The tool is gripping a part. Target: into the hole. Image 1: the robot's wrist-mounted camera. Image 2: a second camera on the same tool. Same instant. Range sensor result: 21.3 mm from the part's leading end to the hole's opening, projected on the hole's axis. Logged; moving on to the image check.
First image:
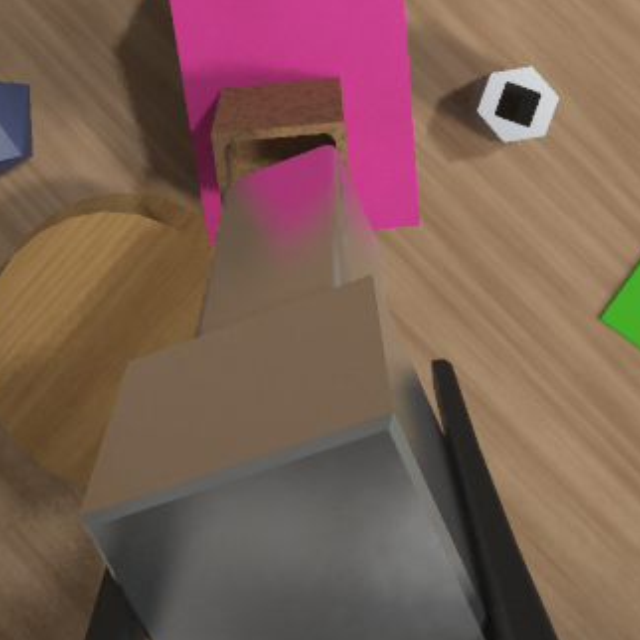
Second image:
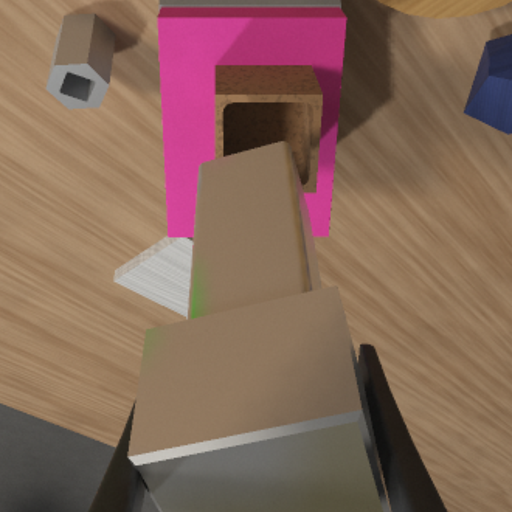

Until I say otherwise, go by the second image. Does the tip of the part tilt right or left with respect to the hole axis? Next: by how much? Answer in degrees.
Right, 1°
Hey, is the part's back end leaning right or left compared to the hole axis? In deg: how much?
Left, 1°
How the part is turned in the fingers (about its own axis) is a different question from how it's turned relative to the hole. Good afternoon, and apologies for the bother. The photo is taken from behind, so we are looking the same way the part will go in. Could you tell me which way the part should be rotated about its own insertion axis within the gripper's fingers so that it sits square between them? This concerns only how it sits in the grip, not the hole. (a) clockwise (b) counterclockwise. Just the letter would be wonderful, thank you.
a
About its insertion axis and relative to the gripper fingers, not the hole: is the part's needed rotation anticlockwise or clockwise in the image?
clockwise
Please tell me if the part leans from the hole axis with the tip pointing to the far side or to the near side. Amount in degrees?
Near side, 5°
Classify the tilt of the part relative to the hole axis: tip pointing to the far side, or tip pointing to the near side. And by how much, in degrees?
Near side, 5°
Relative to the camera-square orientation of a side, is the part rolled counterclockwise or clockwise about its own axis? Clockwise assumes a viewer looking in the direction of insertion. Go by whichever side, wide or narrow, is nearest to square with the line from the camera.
Counterclockwise
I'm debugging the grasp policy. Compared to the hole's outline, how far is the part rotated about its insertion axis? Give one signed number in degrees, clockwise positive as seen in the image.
-17°
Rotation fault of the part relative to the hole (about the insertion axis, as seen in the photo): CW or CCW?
CCW
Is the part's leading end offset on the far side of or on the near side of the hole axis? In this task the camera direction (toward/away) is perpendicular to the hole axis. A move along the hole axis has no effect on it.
Far side
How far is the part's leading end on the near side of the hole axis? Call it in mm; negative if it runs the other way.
-4
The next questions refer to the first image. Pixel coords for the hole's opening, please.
[284, 187]
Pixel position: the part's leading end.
[300, 214]
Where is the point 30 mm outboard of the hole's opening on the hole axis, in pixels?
[280, 257]
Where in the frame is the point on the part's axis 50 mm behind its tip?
[300, 348]
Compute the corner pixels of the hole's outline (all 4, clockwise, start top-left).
[222, 142], [334, 132], [345, 232], [236, 240]
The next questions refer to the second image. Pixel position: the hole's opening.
[267, 145]
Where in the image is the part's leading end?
[254, 191]
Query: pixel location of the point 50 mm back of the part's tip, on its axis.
[261, 311]
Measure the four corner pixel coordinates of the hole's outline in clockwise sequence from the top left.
[222, 102], [314, 102], [308, 185], [223, 186]
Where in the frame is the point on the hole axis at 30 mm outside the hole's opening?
[274, 190]
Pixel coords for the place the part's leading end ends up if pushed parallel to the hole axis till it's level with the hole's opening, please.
[251, 159]
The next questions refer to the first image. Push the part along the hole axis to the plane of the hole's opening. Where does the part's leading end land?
[301, 169]
